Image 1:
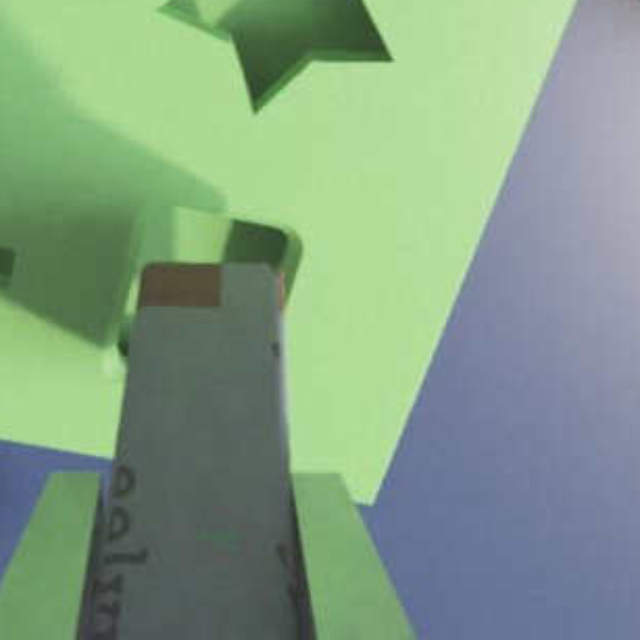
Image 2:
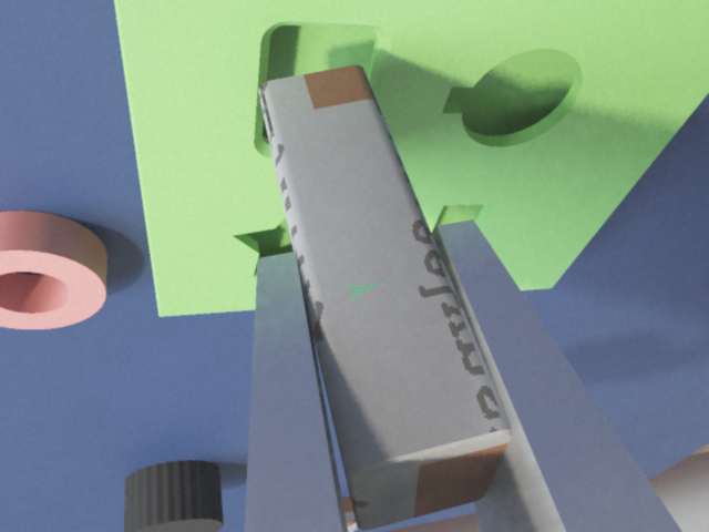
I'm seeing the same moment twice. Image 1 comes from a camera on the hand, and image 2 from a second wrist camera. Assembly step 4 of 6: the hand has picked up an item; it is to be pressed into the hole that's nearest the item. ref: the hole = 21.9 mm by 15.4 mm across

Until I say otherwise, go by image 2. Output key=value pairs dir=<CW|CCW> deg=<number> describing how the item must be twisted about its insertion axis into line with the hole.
dir=CW deg=13
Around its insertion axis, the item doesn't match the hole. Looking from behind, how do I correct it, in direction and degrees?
Clockwise by 13°
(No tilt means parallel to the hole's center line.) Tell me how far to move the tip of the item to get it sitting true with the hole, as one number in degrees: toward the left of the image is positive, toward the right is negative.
-3°
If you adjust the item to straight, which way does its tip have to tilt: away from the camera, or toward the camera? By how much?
Toward the camera, 2 degrees
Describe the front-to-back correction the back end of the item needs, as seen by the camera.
Leaning away from the camera
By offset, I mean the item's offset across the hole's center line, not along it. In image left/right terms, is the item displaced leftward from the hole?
Yes
